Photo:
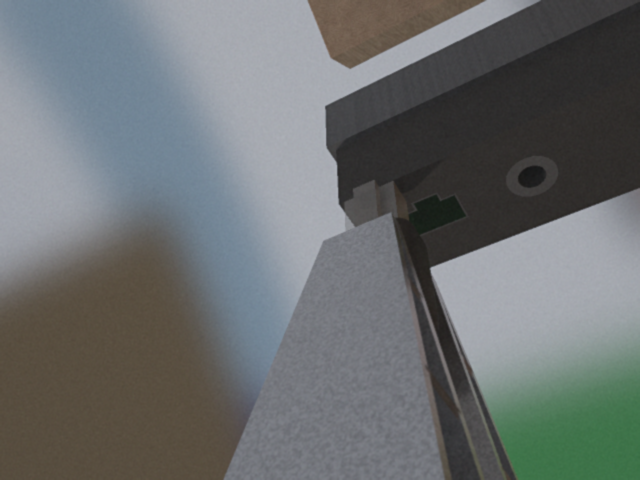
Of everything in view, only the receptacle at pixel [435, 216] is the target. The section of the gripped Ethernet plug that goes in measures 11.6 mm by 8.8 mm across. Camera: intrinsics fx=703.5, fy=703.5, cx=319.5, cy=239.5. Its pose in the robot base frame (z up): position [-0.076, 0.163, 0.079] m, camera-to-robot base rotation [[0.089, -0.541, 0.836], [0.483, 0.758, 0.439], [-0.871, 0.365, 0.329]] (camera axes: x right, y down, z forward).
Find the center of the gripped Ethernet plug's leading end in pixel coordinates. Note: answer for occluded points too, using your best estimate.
(375, 201)
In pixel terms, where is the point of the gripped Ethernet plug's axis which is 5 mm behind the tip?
(376, 216)
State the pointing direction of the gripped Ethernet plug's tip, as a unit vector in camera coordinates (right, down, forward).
[0.00, -0.67, 0.74]
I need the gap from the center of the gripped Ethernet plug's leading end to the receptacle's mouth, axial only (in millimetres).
1.4
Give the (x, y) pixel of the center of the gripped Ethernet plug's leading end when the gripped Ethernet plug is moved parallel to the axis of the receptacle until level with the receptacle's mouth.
(374, 197)
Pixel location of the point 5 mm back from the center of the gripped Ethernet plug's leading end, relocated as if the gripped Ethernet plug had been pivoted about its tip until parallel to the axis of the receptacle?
(376, 216)
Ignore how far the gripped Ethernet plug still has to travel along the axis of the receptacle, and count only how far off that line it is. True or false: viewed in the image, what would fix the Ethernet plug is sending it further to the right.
True
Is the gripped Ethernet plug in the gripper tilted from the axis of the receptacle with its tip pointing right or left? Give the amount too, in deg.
0°
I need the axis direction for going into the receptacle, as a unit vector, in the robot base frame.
[0.98, -0.20, 0.00]
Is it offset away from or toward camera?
Toward
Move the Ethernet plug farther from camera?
Yes
